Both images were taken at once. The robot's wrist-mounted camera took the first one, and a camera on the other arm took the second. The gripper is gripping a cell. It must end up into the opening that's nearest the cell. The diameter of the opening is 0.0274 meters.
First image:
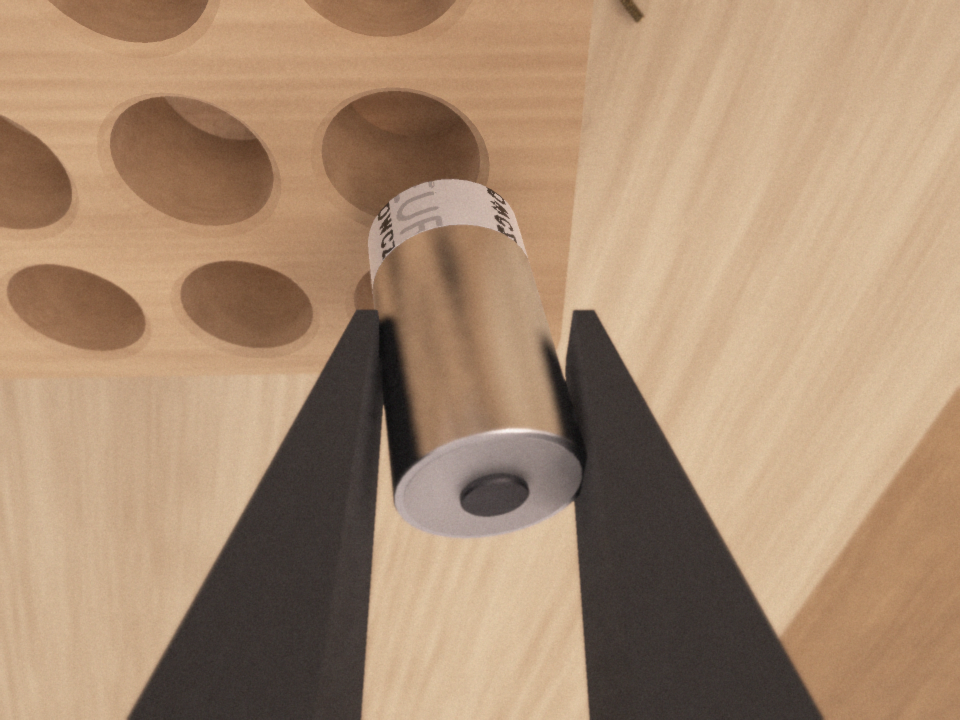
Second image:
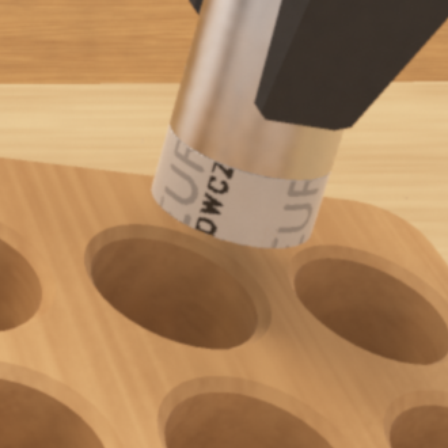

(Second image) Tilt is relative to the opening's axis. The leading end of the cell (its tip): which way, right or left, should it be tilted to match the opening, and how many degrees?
Left, 6°
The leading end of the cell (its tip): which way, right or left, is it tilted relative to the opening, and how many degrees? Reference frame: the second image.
Right, 6°
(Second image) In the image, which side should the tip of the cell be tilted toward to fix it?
Left
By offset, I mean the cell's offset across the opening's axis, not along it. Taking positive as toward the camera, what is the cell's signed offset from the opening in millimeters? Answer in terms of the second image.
-10.5 mm
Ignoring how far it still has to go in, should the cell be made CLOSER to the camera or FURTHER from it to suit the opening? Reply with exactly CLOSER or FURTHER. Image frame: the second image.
CLOSER
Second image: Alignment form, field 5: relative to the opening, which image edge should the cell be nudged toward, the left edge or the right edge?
Left edge
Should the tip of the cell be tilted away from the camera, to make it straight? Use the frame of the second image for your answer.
Yes
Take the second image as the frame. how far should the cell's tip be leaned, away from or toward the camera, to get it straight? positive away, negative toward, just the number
+7°
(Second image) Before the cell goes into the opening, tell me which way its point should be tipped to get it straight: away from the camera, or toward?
Away
